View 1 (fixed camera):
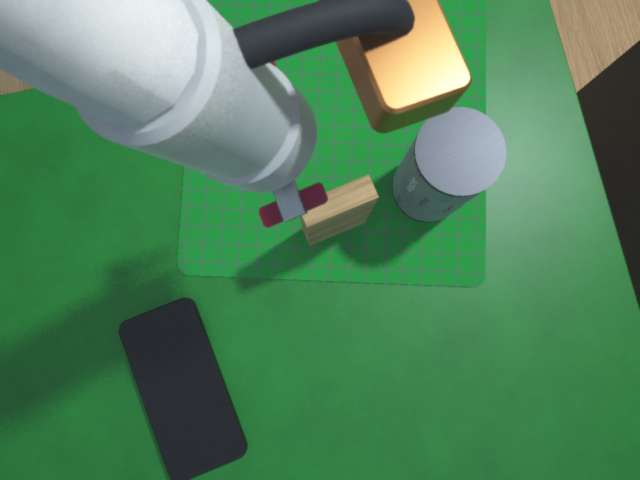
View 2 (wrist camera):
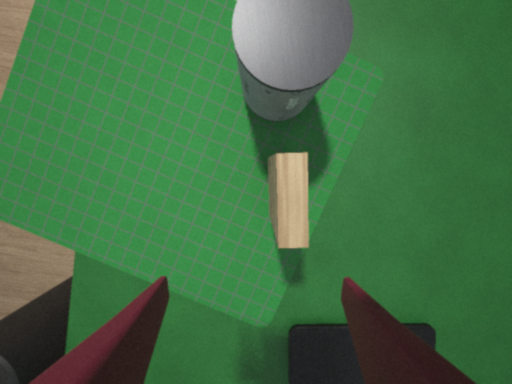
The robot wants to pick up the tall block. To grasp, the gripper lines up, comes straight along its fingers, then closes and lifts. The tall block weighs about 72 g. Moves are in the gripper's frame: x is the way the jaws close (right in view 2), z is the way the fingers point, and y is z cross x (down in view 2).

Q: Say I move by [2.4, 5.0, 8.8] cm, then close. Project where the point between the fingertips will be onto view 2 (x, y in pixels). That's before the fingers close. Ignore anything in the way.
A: [289, 263]

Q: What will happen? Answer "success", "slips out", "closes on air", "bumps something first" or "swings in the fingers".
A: closes on air
